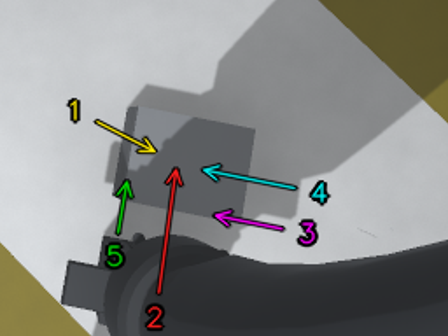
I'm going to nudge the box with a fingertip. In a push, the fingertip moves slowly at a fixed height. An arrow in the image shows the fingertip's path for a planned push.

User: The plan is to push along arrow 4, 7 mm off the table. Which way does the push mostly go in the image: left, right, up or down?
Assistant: left

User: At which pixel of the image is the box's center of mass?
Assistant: (181, 163)

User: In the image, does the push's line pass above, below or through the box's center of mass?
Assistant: Through it

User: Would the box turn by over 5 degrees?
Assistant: No
